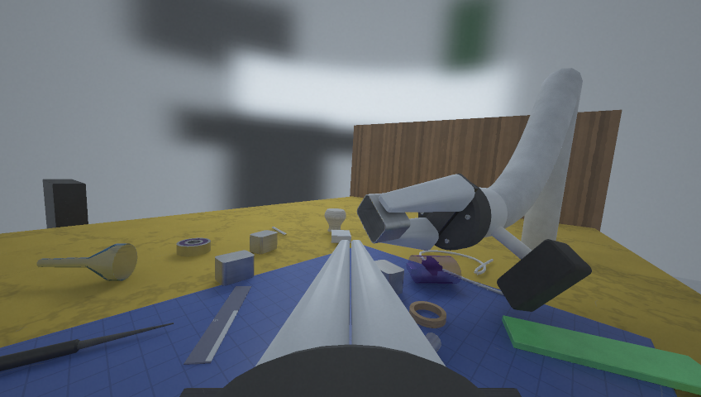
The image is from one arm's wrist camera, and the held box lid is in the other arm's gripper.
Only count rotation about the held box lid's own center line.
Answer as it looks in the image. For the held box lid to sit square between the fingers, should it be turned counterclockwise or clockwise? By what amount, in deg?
counterclockwise, 8°

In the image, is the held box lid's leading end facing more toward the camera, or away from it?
toward

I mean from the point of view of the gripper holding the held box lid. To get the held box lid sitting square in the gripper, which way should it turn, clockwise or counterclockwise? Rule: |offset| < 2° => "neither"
clockwise

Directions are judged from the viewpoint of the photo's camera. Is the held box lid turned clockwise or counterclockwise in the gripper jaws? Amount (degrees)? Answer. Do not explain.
clockwise, 8°
